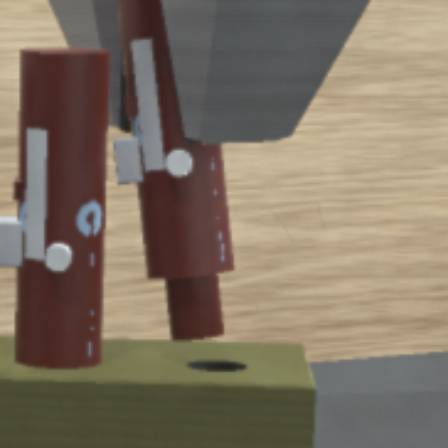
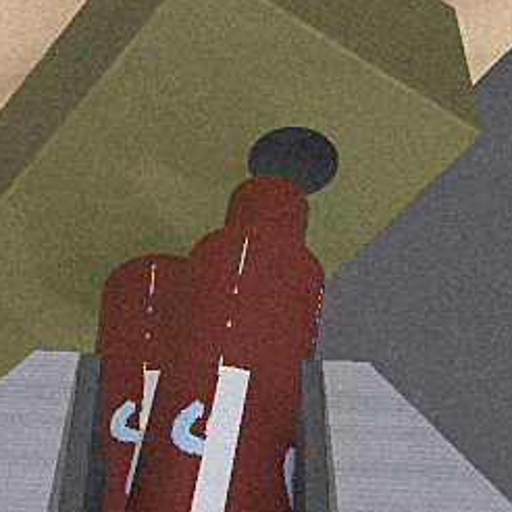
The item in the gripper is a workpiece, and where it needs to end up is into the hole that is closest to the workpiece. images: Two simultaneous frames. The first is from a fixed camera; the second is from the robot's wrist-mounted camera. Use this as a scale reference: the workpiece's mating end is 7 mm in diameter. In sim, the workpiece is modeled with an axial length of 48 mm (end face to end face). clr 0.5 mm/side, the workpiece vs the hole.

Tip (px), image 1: x=197, y=337
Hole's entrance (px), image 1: x=216, y=365
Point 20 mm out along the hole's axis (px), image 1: x=222, y=212
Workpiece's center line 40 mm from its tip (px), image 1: x=164, y=27
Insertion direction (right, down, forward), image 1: [-0.02, 0.98, 0.19]
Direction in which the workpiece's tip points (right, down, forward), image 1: [0.11, 0.99, 0.10]
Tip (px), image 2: x=269, y=203
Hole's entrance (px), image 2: x=293, y=162
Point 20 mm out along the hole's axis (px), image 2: x=299, y=331
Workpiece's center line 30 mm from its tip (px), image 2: x=209, y=509
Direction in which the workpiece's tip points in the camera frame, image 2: [0.18, -0.59, 0.79]
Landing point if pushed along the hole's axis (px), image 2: x=269, y=177
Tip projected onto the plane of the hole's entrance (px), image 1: x=196, y=364
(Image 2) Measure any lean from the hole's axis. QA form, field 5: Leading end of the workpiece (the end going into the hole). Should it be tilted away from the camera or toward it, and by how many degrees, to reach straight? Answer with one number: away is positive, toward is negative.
3°
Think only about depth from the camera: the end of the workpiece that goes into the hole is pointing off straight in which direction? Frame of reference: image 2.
Toward the camera
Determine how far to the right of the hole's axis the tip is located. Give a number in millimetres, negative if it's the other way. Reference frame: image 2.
-2.1
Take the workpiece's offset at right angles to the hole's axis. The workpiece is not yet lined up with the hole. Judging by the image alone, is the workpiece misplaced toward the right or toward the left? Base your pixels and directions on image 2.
Toward the left
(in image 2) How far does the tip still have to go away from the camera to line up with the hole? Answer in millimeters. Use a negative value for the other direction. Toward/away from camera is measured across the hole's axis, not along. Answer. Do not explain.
-1.6
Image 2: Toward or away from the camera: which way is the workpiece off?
Away from the camera
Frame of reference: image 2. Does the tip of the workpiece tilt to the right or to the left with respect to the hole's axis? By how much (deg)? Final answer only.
Right, 9°
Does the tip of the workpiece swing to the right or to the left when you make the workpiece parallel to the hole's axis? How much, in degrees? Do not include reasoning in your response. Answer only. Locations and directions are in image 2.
Left, 9°
